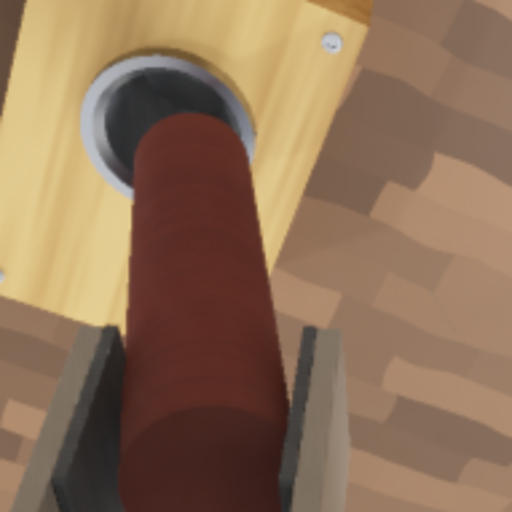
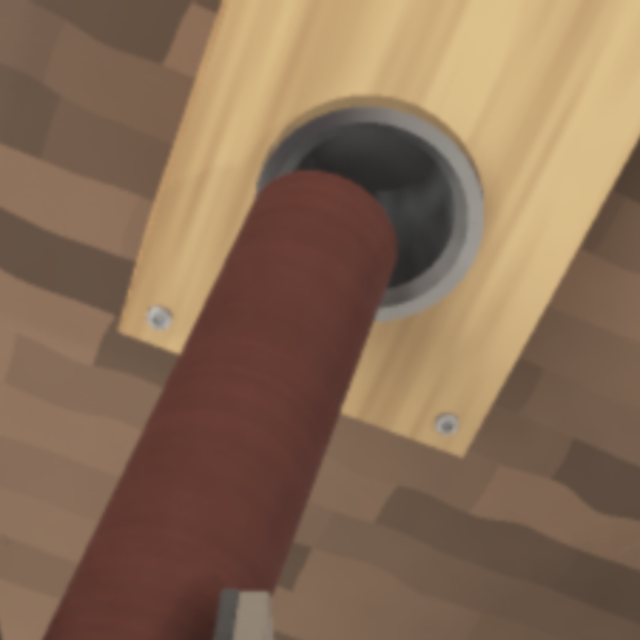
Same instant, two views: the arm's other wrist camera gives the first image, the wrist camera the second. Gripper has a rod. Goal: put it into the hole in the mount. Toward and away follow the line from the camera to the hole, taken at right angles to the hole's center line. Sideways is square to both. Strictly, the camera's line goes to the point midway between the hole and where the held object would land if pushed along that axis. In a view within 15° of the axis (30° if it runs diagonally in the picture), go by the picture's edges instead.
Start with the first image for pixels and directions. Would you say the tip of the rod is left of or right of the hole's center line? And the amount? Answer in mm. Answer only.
Right, 7 mm
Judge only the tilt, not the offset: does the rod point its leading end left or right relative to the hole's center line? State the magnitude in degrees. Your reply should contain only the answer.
Left, 7°
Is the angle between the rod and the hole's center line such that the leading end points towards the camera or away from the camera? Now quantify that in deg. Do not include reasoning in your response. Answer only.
Away, 12°
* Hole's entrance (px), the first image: (167, 137)
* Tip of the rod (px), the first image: (192, 168)
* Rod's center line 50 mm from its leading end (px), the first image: (199, 280)
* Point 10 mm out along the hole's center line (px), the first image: (157, 162)
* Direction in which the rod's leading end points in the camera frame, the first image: [-0.20, -0.52, 0.83]
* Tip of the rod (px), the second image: (322, 238)
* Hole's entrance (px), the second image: (368, 219)
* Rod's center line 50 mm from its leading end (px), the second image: (223, 472)
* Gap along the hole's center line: 9 mm
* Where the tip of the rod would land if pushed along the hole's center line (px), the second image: (325, 209)
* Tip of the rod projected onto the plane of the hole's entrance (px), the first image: (200, 145)
